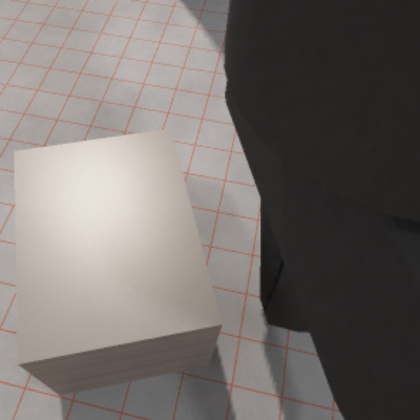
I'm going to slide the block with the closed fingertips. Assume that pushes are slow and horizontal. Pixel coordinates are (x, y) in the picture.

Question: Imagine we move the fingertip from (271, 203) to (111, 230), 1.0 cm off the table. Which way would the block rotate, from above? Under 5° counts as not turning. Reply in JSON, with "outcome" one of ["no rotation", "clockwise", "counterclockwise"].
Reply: {"outcome": "counterclockwise"}
